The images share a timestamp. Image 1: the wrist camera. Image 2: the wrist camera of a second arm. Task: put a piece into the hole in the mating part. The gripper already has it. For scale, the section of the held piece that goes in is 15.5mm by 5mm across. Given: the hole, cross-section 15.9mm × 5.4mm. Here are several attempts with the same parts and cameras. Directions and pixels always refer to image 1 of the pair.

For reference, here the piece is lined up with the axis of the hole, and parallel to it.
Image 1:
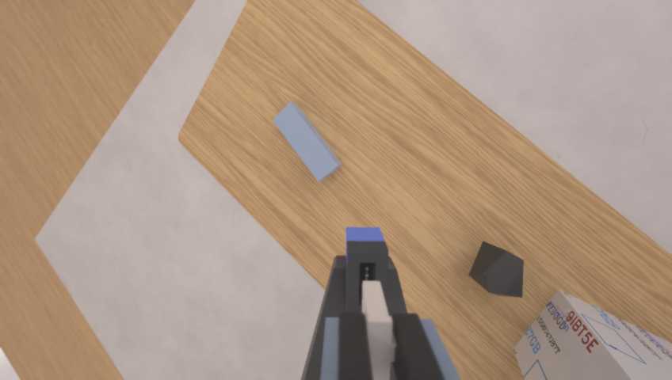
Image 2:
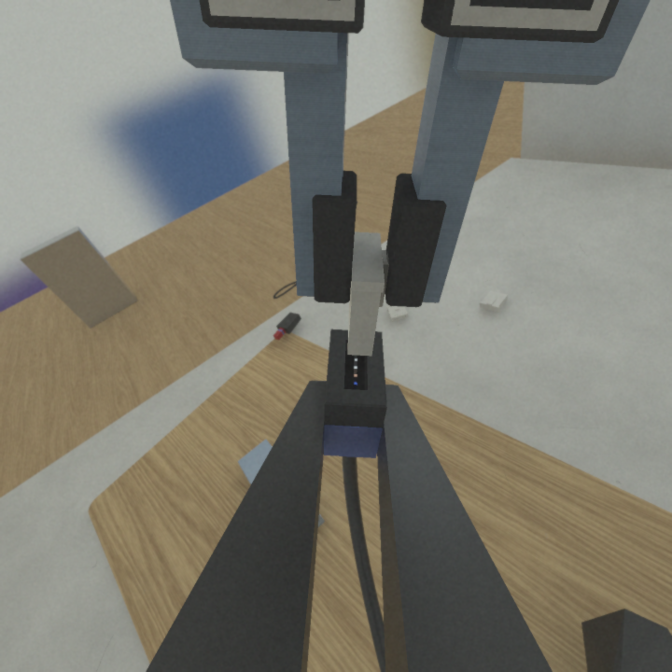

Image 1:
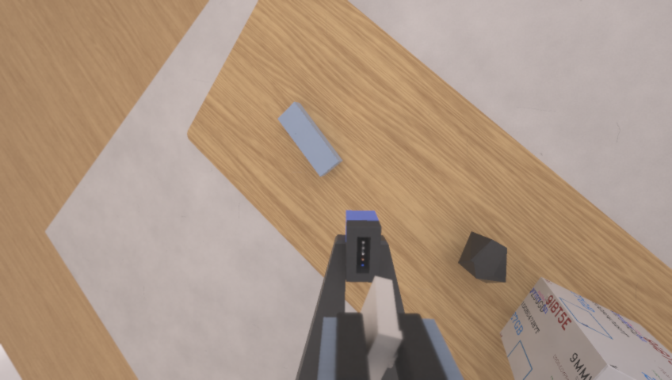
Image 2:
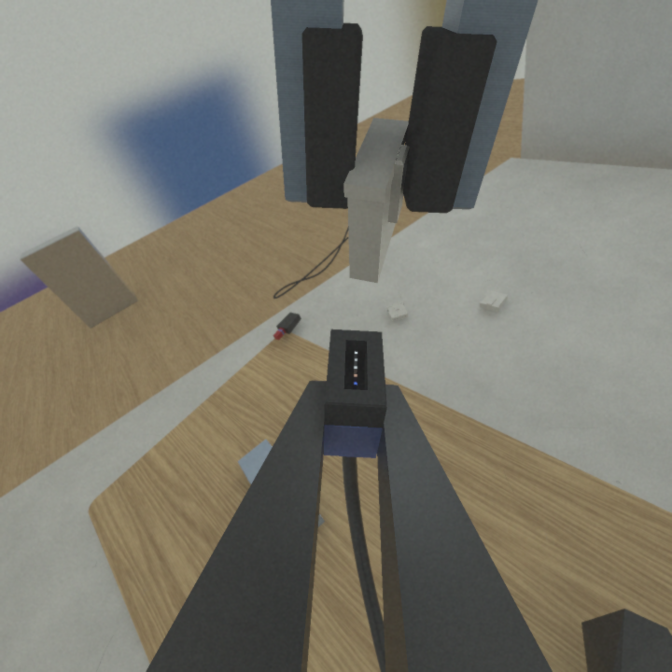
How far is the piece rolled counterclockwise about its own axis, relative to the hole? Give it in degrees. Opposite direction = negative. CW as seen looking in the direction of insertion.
-14

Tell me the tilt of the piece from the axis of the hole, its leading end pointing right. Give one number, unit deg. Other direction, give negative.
6

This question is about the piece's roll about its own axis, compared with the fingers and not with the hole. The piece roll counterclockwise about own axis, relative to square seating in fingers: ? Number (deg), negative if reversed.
-14

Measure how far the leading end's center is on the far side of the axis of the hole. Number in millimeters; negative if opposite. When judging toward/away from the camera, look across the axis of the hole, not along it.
-0.9
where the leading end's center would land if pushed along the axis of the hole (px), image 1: (366, 252)
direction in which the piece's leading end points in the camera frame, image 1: [0.09, -0.42, 0.90]
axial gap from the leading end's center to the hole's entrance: 30.3 mm

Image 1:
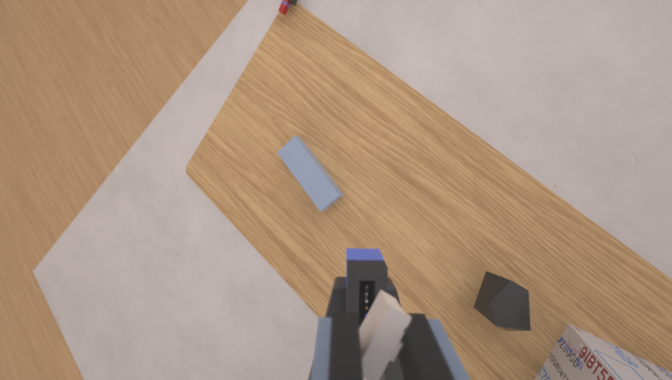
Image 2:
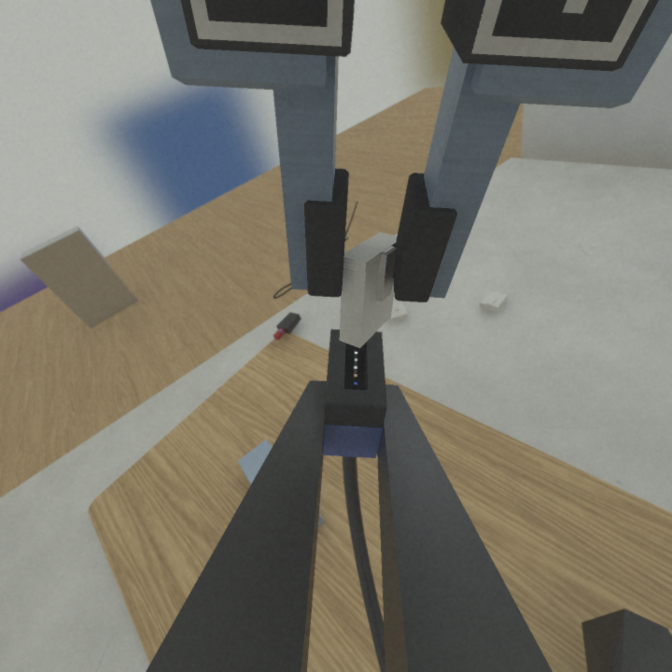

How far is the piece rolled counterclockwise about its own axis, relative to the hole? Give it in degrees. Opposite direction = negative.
-29

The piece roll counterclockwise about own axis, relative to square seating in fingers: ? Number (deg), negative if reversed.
-29

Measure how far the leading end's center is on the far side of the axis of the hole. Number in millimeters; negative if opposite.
-0.8
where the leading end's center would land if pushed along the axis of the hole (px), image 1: (371, 300)
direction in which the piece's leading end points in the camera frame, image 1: [0.04, 0.11, 0.99]
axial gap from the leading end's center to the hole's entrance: 10.5 mm

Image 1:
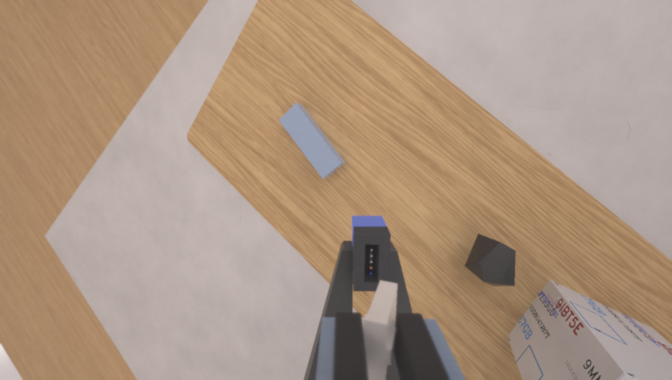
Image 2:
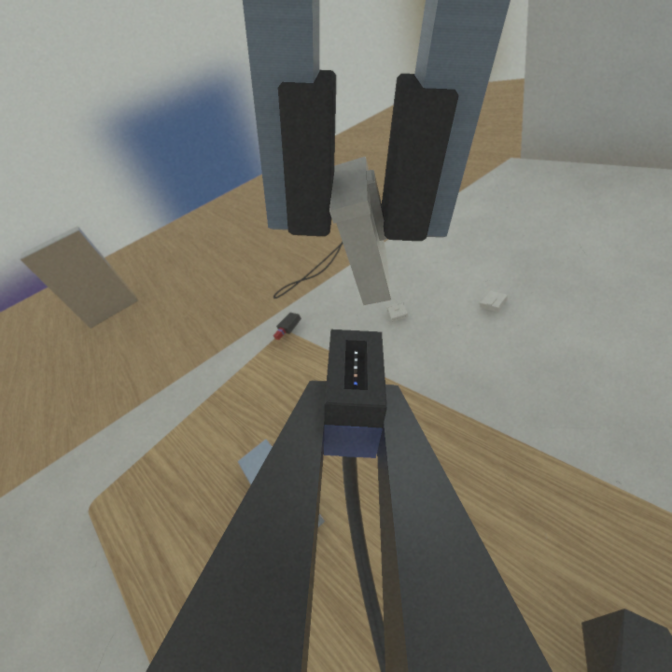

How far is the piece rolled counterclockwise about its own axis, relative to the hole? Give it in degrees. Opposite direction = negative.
0

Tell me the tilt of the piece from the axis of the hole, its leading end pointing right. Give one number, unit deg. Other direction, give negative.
19

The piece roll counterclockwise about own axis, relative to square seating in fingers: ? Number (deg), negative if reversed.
0

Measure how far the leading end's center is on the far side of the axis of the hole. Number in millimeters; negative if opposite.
0.9
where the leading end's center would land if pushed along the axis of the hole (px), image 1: (377, 264)
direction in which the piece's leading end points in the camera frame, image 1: [0.34, -0.22, 0.91]
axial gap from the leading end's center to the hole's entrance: 25.4 mm

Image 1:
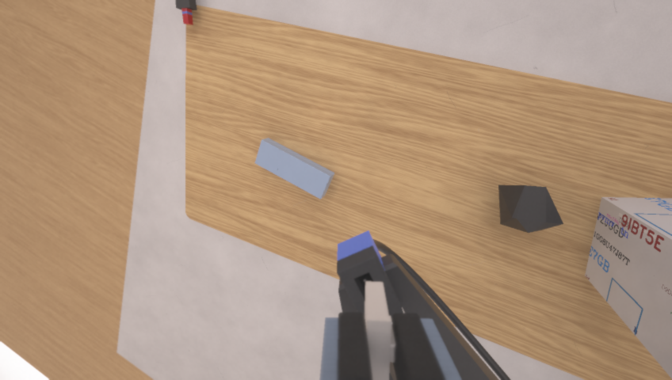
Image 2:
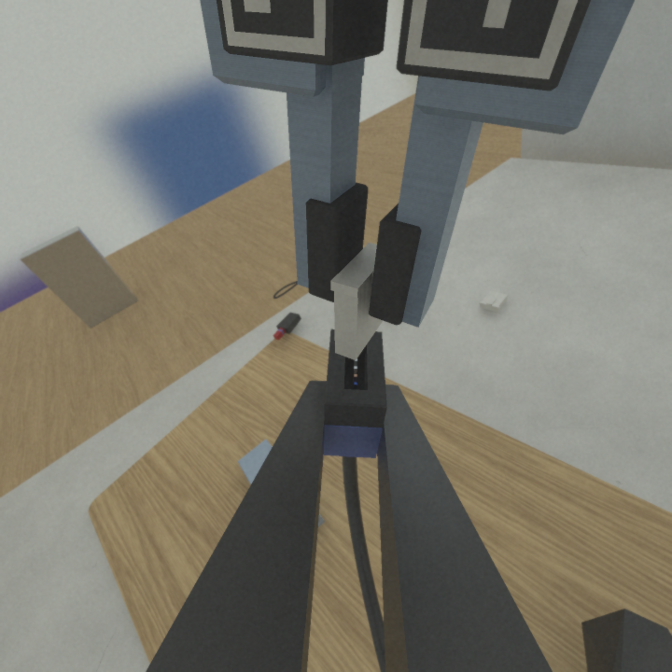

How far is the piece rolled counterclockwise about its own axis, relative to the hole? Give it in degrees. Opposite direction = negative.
-26

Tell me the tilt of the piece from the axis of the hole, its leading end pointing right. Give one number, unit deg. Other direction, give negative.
3

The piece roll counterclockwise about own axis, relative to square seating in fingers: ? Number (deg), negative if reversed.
0

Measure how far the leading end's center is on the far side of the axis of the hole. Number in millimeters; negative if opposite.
-1.7
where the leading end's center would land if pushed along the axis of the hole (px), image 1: (370, 290)
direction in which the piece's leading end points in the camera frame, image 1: [0.08, -0.18, 0.98]
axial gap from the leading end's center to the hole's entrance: 7.6 mm
